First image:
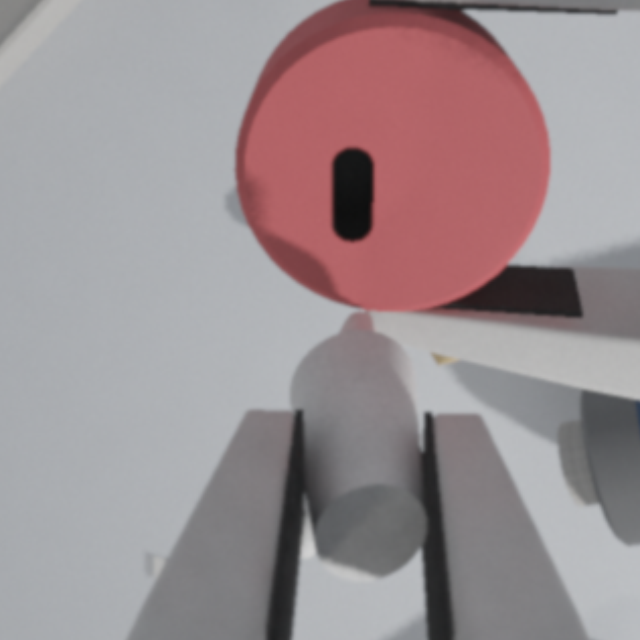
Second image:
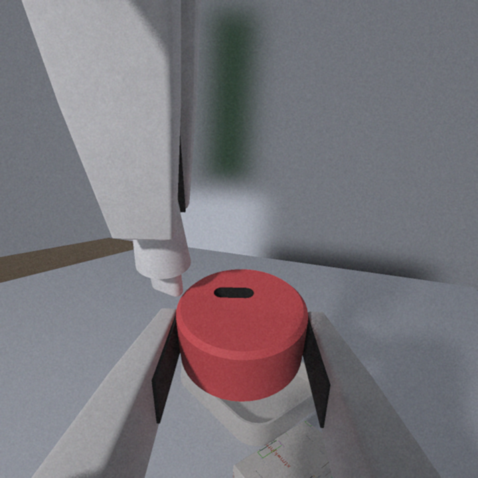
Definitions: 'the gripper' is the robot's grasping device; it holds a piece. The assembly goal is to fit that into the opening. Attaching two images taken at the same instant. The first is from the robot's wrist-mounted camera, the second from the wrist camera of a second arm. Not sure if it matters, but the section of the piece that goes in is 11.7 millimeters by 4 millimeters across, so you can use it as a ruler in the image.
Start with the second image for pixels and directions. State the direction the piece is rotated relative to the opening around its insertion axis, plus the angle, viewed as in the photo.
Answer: clockwise, 25°

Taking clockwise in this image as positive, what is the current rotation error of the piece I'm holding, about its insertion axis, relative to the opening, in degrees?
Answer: +25°

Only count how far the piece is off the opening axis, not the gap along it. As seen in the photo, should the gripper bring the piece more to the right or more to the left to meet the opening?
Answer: It should bring it more to the right.

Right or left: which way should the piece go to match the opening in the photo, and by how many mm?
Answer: Right, 21.5 mm

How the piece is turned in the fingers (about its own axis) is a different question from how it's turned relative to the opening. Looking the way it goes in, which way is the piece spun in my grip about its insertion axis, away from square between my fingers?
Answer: Clockwise

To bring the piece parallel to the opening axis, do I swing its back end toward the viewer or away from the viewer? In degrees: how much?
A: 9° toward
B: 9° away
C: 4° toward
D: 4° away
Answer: D

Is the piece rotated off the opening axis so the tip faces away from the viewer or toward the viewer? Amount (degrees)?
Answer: away, 4°

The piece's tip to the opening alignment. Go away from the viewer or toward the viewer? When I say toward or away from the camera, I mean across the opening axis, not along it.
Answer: toward

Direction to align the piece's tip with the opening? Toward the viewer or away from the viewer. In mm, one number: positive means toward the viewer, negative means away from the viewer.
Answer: 4.2

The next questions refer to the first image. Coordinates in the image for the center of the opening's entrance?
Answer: [352, 195]

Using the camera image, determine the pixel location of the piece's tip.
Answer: [347, 344]

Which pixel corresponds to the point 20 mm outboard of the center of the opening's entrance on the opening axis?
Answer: [352, 261]

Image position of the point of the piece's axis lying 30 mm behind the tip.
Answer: [364, 487]

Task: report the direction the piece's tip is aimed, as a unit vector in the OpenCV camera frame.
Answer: [-0.08, -0.38, 0.92]

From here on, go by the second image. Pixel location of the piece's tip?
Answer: [167, 289]

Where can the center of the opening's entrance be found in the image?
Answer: [233, 292]

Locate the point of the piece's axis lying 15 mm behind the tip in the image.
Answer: [161, 251]

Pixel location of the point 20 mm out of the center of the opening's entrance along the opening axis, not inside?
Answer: [233, 238]

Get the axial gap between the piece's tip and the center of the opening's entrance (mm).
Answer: 0.4 mm

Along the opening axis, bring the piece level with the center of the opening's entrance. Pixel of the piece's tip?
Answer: [167, 290]

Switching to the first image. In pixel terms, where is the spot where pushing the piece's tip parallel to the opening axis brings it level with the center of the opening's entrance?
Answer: [347, 343]
